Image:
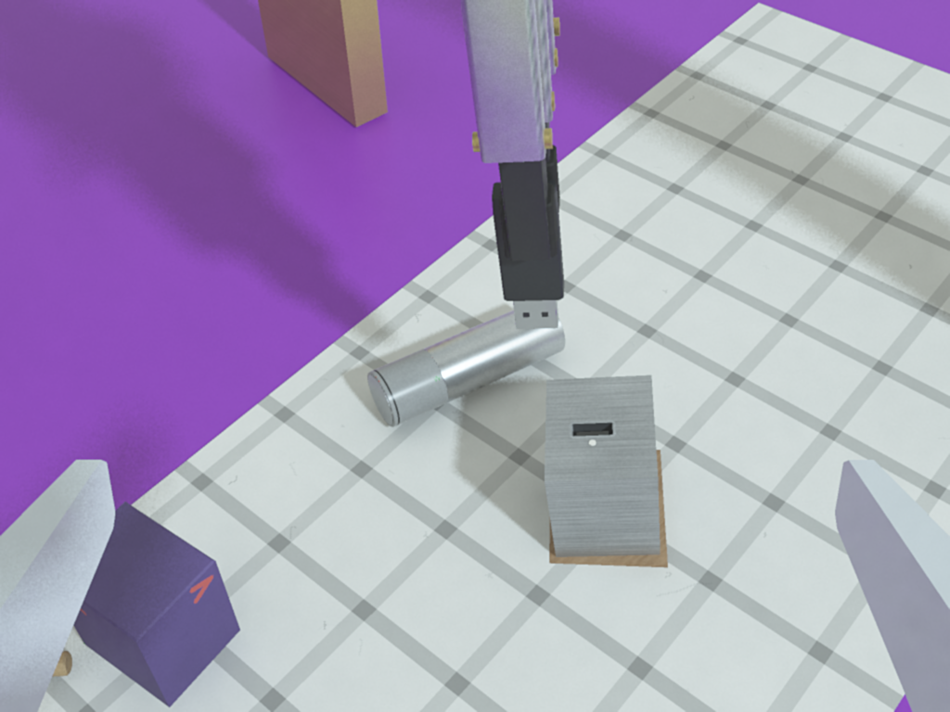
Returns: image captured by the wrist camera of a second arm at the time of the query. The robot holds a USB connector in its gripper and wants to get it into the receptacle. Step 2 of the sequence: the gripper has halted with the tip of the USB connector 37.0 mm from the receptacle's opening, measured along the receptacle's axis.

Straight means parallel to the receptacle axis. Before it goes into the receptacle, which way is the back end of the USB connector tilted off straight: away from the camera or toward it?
The back end is tilted 2.8° away from the camera.

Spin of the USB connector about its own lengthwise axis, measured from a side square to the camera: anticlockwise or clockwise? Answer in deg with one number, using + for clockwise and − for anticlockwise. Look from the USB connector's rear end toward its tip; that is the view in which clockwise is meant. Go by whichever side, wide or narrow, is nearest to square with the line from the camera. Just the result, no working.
6.7

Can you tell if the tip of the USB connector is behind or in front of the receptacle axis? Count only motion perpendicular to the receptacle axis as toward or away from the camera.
behind

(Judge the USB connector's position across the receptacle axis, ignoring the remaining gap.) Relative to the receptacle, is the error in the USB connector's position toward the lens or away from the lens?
Away from the lens
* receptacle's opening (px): (592, 429)
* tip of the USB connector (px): (537, 324)
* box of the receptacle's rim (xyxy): [571, 422, 613, 436]
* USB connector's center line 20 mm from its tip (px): (532, 270)
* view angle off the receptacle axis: 38.7°
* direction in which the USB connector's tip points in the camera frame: [0.11, 0.71, 0.70]
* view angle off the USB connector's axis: 47.1°
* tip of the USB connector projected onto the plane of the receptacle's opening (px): (548, 406)
